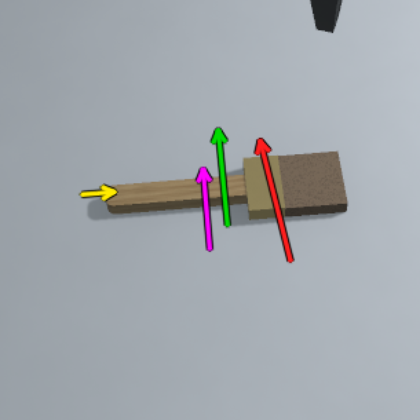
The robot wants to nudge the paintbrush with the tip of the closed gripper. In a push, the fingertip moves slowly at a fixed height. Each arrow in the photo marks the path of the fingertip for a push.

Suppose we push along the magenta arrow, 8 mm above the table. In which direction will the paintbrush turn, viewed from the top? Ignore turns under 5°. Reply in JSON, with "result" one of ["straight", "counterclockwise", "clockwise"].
{"result": "clockwise"}
